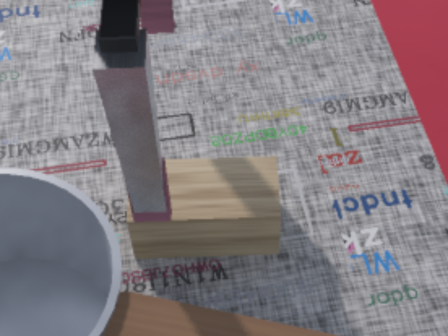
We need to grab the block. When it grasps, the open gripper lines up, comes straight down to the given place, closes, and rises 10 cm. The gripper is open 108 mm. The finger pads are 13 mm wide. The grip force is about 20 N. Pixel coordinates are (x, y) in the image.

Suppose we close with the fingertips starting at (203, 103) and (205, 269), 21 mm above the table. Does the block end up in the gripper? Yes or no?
Yes
